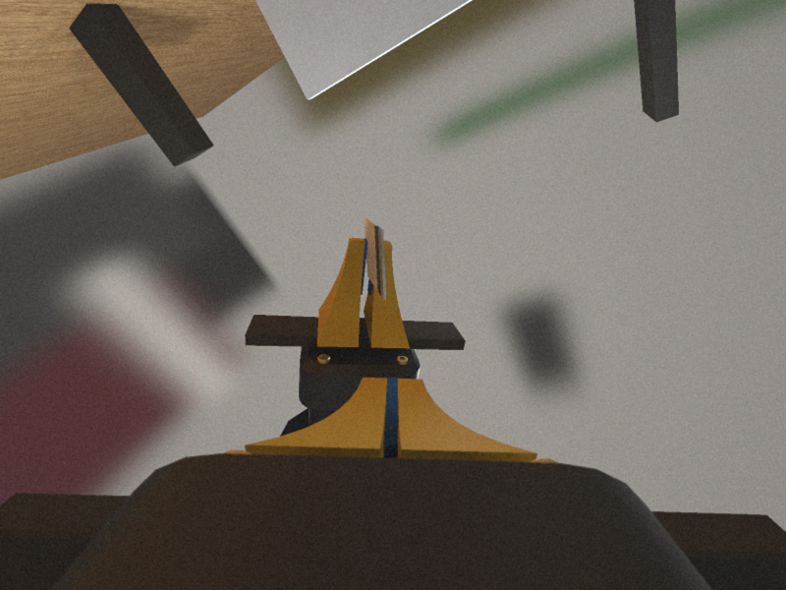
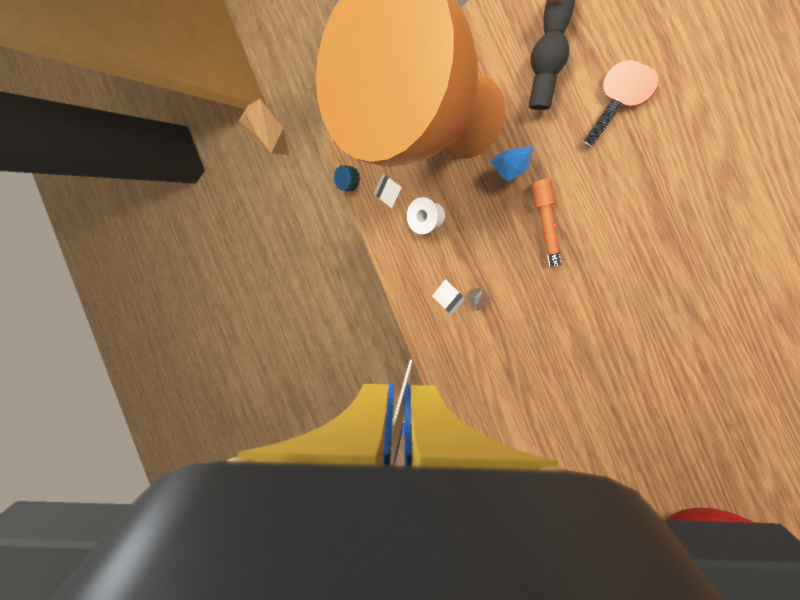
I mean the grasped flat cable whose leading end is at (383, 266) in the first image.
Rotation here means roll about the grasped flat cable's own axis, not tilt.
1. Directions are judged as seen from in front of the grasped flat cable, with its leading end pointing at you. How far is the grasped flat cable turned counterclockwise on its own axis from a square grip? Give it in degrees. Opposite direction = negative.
+9.0
